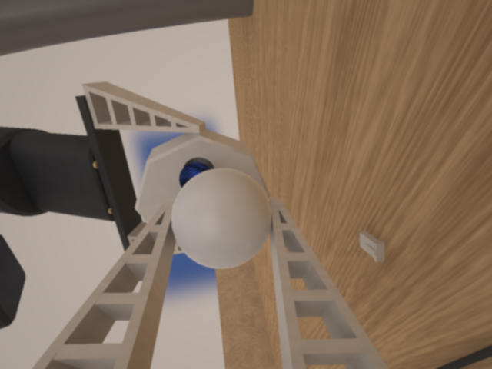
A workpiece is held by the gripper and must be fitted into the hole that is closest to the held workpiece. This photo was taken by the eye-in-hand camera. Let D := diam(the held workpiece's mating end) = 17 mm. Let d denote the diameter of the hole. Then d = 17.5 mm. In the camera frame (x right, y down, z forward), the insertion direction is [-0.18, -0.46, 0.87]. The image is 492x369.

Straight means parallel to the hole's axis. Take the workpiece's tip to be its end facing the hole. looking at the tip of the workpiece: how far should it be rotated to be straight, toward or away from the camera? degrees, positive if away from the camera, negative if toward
-2°

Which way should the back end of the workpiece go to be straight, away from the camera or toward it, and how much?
Away from the camera, 2 degrees.

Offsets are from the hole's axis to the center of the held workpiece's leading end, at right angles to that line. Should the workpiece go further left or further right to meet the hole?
right

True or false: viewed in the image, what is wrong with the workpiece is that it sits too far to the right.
False

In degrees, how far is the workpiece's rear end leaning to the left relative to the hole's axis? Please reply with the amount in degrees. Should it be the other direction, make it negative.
-15

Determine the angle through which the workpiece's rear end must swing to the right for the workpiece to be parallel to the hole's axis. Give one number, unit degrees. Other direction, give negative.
-15

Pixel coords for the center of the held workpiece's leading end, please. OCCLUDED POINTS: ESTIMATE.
[195, 177]

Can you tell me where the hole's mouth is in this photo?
[199, 172]

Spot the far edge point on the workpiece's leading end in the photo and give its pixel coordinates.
[195, 190]

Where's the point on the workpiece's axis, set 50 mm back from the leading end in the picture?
[235, 235]

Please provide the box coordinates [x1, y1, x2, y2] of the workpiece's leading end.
[179, 162, 209, 190]

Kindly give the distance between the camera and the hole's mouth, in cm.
13.0 cm

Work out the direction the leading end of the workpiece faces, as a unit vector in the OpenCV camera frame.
[-0.44, -0.41, 0.80]

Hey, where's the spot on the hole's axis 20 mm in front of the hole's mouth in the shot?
[199, 189]

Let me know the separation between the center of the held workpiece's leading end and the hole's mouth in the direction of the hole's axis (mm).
9.9 mm

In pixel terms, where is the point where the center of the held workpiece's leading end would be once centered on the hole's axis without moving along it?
[199, 180]

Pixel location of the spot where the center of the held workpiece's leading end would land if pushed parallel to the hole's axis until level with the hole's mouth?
[195, 169]
